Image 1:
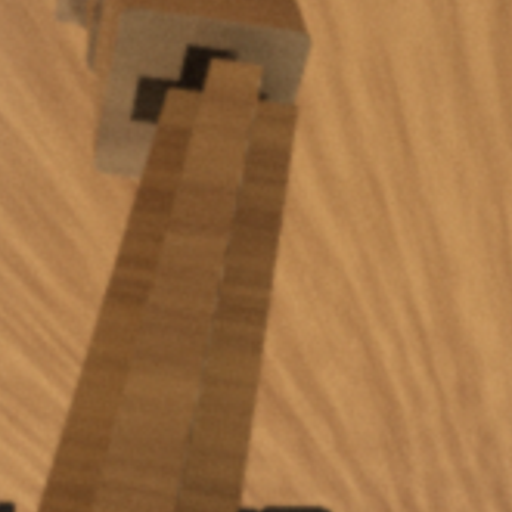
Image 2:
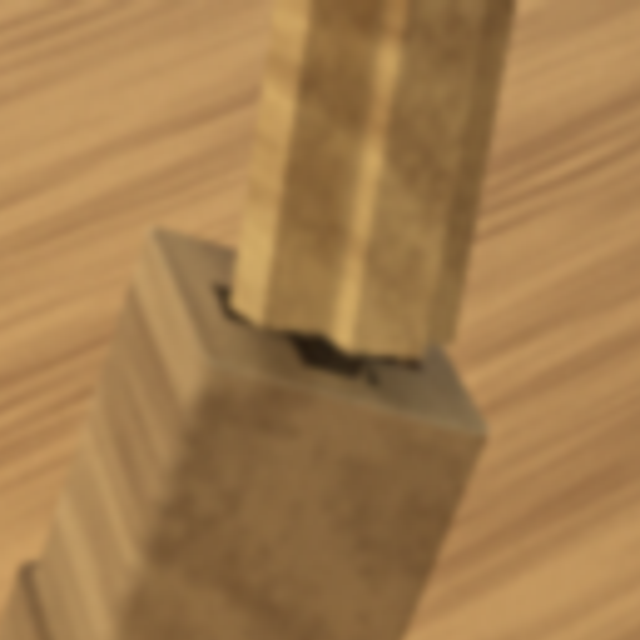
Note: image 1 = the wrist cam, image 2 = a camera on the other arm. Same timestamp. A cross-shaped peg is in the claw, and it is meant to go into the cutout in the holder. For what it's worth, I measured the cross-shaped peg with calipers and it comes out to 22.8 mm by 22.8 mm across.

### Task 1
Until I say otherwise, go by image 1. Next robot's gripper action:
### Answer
Tilt the cross-shaped peg's rear end 13° to the right and 3° toward the viewer, pivoting on its tip. Twist it 7° clockwise, as seen from its rear end. Shift the cross-shaped peg 5.3 mm to the left and 1.5 mm toward the viewer. Then guide it straight in.
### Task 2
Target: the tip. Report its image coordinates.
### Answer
[231, 117]
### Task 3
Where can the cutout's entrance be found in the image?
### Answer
[198, 107]
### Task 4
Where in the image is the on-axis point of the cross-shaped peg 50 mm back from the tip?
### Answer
[186, 314]
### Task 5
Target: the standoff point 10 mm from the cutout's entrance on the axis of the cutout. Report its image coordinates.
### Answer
[202, 135]
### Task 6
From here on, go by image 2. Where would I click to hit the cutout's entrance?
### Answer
[318, 327]
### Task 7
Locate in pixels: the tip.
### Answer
[342, 325]
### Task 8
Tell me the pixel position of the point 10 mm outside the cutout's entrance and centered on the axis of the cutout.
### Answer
[349, 242]
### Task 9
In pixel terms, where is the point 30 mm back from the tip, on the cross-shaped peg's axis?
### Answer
[391, 31]
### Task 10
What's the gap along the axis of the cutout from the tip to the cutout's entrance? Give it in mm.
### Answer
3.0 mm
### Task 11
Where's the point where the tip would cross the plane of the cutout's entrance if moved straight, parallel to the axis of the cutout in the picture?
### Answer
[333, 351]
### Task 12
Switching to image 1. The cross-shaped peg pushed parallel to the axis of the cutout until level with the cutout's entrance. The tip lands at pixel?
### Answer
[229, 109]
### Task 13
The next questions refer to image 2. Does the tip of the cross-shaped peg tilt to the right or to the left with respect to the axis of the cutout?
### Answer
Right
